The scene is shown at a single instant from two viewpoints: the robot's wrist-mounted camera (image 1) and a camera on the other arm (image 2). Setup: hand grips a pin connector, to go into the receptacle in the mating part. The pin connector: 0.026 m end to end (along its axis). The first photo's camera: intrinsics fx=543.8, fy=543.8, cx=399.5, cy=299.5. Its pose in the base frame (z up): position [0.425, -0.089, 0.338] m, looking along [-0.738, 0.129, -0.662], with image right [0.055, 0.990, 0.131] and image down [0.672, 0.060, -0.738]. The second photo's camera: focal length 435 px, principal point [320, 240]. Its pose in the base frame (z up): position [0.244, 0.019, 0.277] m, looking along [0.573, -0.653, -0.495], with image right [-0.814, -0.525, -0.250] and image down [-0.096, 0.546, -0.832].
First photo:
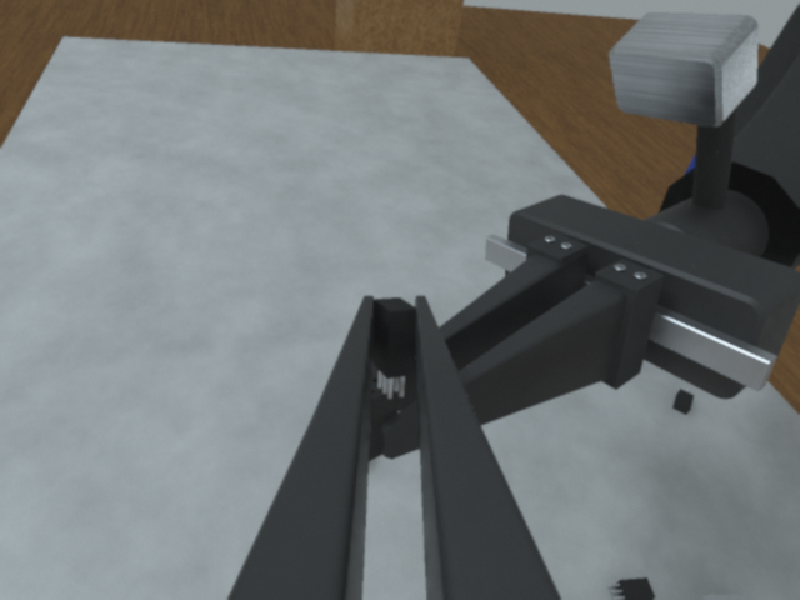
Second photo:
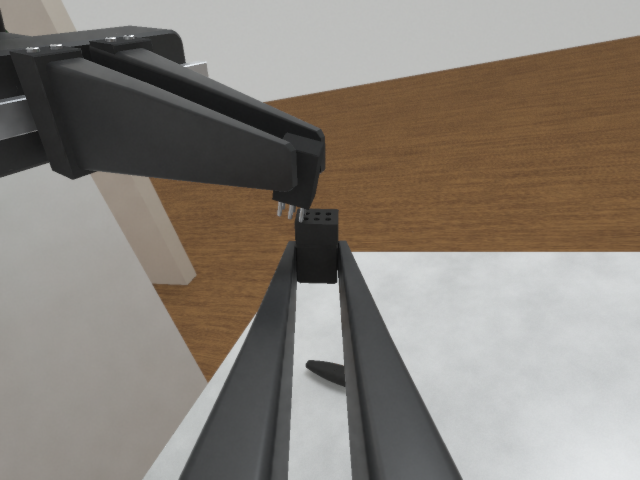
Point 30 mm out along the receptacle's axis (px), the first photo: [368, 291]

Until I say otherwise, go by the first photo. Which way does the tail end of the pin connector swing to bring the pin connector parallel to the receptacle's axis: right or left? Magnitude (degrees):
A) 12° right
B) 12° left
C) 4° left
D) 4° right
C

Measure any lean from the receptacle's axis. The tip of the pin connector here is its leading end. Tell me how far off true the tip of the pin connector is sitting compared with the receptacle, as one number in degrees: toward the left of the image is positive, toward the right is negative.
4°

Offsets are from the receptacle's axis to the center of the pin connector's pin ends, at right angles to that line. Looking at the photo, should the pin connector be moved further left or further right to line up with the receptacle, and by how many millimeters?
Further left, 5.5 mm

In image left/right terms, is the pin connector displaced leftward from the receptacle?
No
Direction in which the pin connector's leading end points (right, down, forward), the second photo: [-0.16, 0.72, 0.67]
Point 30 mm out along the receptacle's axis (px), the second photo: [315, 122]
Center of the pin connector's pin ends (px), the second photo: [291, 214]
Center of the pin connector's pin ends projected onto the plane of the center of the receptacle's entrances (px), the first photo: [390, 395]
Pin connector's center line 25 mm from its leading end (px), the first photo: [395, 305]

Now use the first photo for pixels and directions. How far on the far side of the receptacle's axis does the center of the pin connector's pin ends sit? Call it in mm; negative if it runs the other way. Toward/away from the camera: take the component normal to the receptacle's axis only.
-5.9

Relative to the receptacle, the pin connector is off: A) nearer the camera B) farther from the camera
A
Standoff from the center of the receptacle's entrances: 1.3 mm
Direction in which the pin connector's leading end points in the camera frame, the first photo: [-0.06, 0.96, 0.27]
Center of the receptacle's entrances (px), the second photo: [317, 216]

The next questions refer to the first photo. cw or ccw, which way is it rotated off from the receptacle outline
cw

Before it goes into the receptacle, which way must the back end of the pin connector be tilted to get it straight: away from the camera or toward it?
The back end must be tilted 14° toward the camera.

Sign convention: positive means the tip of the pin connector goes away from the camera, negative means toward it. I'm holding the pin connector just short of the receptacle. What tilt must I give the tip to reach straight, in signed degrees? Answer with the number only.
14
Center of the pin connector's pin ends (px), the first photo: [390, 391]
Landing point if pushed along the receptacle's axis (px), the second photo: [291, 218]

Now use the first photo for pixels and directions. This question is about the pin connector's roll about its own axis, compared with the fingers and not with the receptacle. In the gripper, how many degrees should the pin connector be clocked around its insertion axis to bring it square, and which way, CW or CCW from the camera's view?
24° CW

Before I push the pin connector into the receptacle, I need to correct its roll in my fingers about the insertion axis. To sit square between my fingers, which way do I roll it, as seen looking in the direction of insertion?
Clockwise
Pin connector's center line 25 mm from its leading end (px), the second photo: [301, 145]
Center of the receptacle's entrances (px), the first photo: [371, 382]
